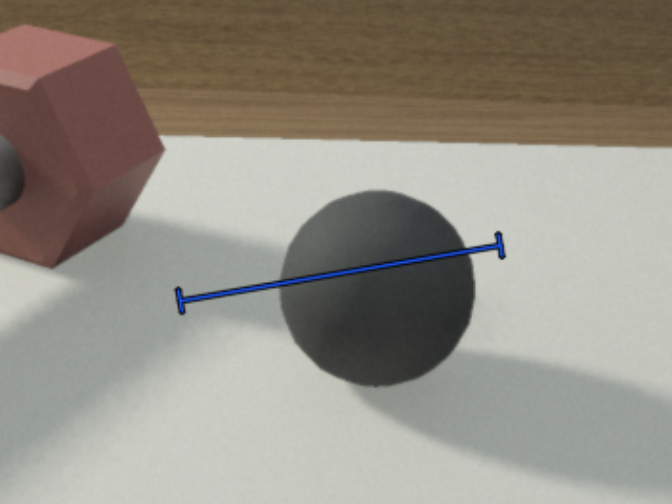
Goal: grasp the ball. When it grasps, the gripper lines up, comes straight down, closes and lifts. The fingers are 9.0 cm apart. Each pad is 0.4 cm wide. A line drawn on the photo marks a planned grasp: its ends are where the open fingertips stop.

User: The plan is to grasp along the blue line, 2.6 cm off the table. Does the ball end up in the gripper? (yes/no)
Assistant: yes
